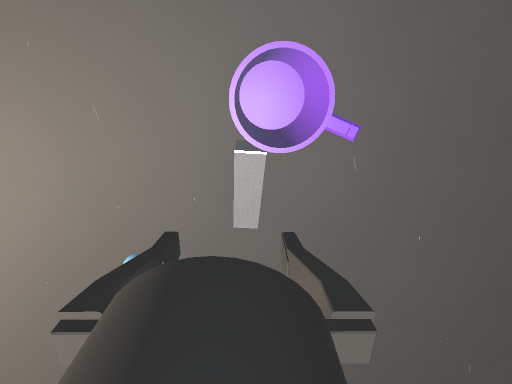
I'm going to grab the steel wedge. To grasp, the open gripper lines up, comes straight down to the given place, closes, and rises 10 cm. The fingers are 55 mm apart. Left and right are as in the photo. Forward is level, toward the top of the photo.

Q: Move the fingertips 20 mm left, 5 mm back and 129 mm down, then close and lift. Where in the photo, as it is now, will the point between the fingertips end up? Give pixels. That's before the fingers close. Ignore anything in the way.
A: (218, 178)

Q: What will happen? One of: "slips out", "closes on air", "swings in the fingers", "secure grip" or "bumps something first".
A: bumps something first

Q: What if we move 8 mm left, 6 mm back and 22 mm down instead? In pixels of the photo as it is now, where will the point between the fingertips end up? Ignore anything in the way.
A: (219, 234)

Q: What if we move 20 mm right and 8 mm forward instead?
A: (267, 230)
